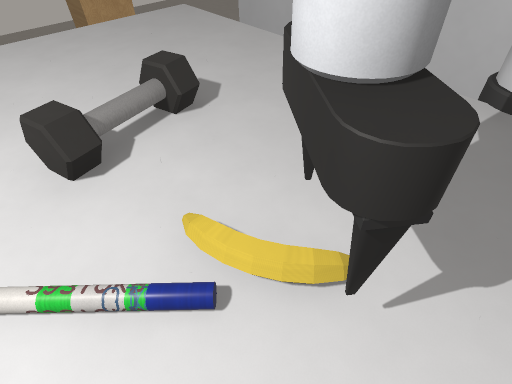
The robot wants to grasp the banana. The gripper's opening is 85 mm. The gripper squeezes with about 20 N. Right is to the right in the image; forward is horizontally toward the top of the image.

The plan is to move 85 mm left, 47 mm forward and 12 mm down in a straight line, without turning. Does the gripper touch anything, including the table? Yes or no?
No
